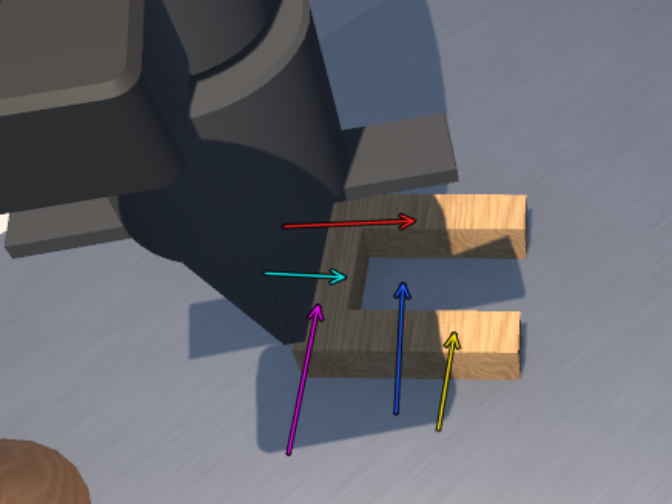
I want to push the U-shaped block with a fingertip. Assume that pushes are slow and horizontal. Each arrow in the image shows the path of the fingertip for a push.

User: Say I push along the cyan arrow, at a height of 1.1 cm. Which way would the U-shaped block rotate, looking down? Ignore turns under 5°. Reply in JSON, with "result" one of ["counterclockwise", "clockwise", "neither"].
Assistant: {"result": "neither"}
